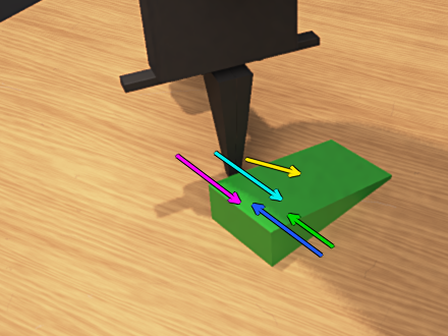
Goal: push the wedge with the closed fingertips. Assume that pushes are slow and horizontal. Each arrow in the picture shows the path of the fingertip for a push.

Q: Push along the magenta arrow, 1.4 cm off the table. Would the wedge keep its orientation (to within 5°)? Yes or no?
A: No

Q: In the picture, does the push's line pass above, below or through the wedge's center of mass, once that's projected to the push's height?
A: Below it

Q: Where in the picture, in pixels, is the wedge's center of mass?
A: (288, 197)

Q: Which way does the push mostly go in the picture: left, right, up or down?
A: right

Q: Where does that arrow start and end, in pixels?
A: From (177, 155) to (238, 201)
